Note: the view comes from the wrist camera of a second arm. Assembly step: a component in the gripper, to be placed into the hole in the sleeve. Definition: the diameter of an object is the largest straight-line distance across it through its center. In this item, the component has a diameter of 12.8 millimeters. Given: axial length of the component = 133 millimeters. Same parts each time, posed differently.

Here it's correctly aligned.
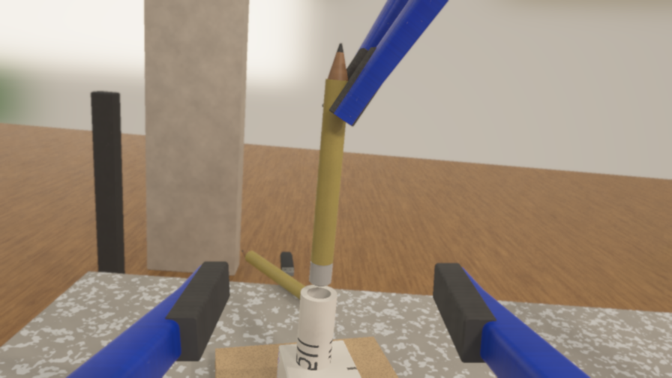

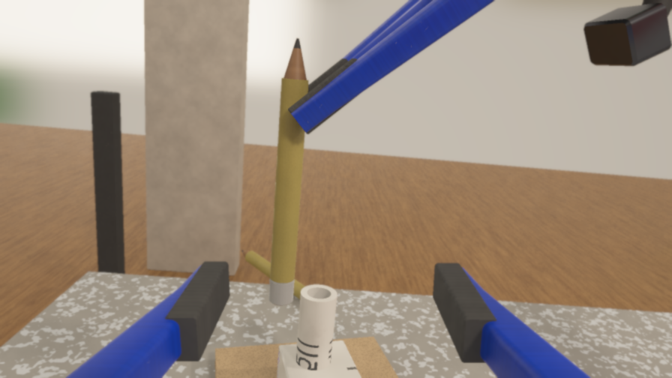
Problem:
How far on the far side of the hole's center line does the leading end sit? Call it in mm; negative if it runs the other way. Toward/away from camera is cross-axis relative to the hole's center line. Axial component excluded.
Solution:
-23.3
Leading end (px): (280, 300)

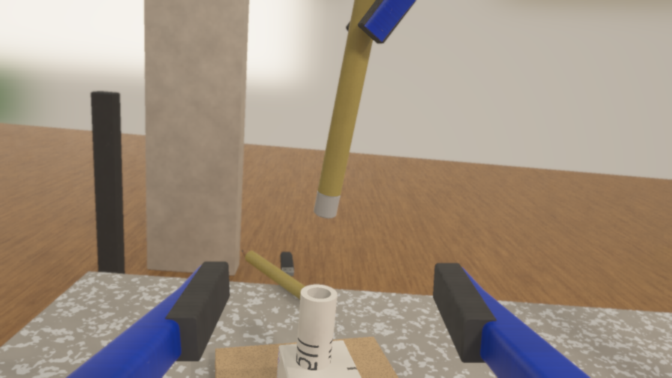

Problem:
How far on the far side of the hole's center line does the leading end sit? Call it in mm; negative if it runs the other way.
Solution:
-1.6
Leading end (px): (324, 214)

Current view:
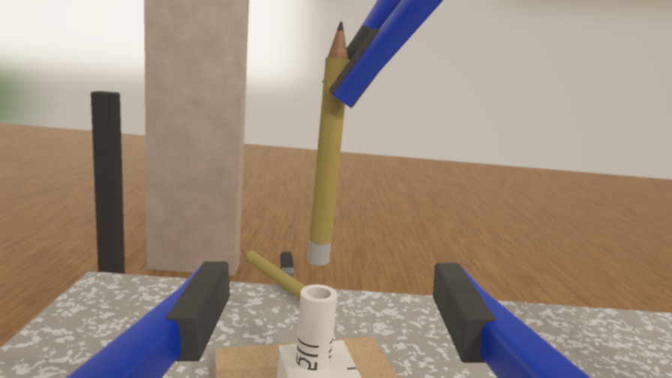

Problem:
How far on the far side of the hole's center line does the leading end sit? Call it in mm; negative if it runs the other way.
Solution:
4.5
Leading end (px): (318, 261)

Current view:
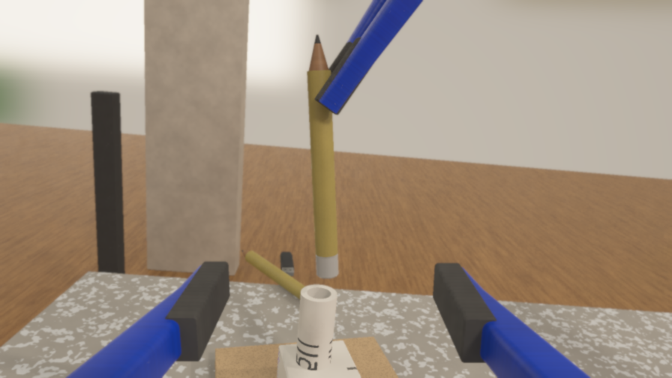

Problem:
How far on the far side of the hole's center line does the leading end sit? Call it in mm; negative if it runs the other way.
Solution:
0.7
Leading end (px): (327, 275)

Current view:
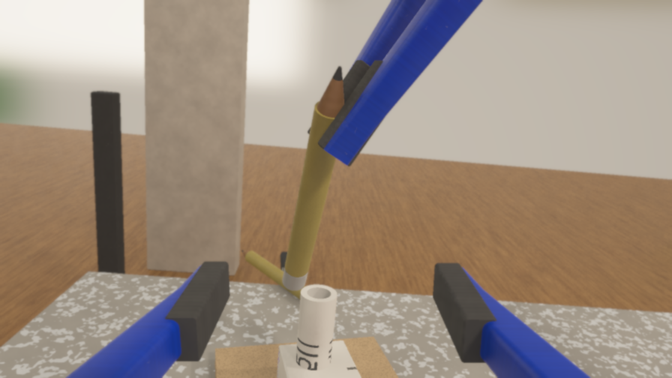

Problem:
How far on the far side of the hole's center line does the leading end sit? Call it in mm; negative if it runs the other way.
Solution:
-12.0
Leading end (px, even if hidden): (293, 281)

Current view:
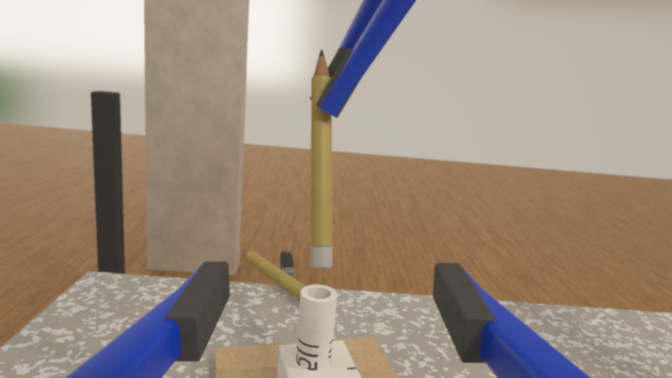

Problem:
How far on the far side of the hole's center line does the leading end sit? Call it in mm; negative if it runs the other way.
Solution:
8.3
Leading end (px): (321, 267)

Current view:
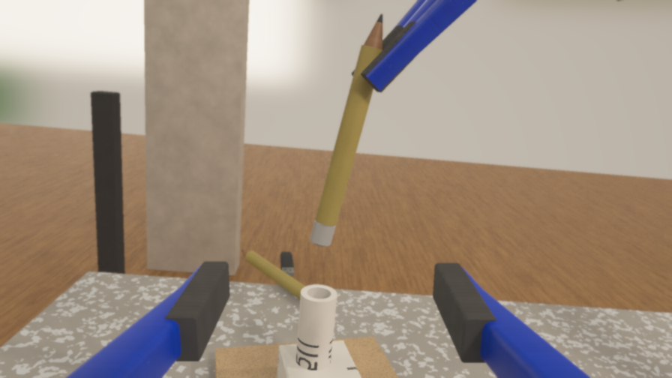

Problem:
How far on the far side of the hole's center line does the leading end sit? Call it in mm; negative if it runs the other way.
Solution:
11.2
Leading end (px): (319, 243)
